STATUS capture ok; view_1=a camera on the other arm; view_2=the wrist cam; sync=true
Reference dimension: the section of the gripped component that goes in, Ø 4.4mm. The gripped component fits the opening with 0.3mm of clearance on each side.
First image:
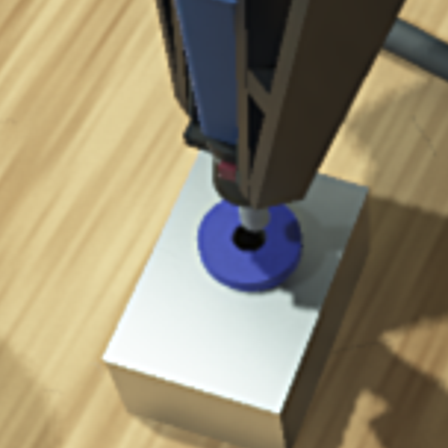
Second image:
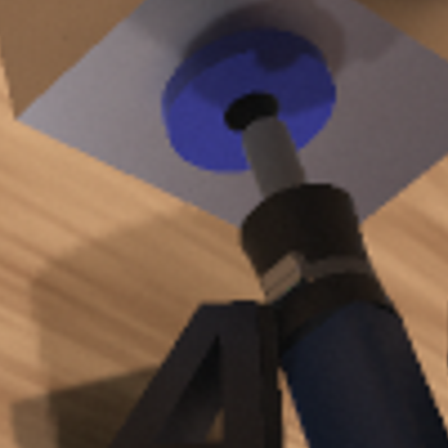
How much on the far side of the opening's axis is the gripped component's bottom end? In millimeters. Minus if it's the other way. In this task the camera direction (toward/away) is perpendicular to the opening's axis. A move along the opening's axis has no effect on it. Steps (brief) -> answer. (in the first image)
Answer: The first image: leading end at (255,218), opening at (249,237)
The second image: leading end at (264,133), opening at (252,112)
Let g be the gap along the axis, d the offset away from the first image's camera, and s the offset to the right in the first image
s ≈ 1.4 mm
In the first image it looks 2.6 mm out along the axis: 0.55 g + 0.84 d - 0.01 s = 2.6
In the second image it looks 2.1 mm out along the axis: 0.76 g - 0.35 d - 0.55 s = 2.1
Solving: g = 4.0 mm, d = 0.5 mm
=> 0.5
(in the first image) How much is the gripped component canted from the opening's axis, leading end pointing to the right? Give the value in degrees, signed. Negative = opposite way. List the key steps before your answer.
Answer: Leading end at (255,218)
30 mm back along its center line: (234,88)
If it were straight, that would be at (234,88)
The difference has a component of 0.0 px to the right
At about 7.67 px/mm, that's 0.0 / 7.67 = 0.0 mm
Its back end leans asin(0.0 / 30) = 0° that way
=> 0
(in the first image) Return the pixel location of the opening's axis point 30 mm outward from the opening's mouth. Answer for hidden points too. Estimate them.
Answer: (227,112)
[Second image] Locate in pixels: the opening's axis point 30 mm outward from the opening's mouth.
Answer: (352,383)
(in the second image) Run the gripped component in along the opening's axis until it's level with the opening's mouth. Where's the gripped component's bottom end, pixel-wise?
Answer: (252,102)
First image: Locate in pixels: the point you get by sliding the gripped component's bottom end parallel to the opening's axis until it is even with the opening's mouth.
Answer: (257,233)
